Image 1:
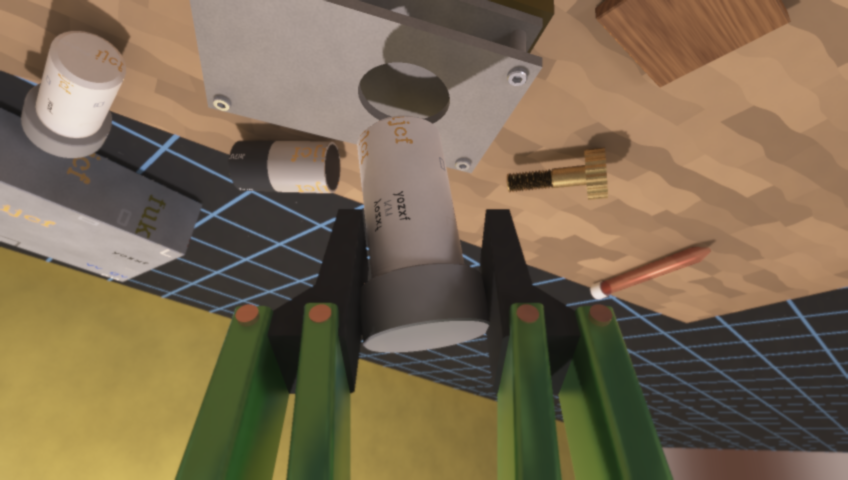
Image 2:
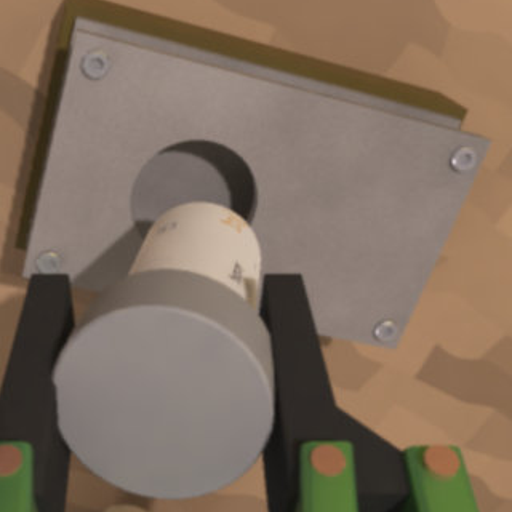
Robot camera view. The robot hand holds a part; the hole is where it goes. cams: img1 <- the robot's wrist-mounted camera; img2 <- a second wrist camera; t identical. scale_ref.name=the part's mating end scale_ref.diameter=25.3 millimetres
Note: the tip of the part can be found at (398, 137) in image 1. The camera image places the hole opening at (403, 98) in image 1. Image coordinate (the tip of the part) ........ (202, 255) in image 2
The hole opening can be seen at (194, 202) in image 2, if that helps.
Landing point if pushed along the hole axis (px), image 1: (406, 88)
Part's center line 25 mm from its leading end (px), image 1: (409, 210)

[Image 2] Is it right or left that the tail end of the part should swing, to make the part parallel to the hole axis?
Right

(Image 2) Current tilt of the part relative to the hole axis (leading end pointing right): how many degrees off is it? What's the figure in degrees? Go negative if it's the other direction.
12.1
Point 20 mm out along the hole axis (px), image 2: (206, 236)
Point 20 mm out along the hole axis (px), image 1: (396, 146)
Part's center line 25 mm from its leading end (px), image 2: (188, 303)

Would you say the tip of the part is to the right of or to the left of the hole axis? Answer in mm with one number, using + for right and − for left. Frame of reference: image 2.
-2.2

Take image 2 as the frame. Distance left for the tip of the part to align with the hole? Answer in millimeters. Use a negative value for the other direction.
-2.2
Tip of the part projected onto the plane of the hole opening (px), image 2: (190, 219)

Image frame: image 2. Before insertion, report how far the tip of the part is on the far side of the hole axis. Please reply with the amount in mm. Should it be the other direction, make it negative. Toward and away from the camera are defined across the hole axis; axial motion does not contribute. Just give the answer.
4.0

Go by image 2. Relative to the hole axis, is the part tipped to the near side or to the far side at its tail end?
Near side

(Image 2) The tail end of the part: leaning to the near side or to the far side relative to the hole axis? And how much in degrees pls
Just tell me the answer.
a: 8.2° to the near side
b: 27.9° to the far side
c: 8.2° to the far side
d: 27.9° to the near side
a
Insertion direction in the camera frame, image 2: [-0.10, -0.45, 0.89]
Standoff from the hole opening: 19.7 mm

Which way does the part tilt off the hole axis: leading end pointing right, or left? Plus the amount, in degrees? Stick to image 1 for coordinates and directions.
14.5° left

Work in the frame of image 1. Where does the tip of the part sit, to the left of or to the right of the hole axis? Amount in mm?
0.2 mm right
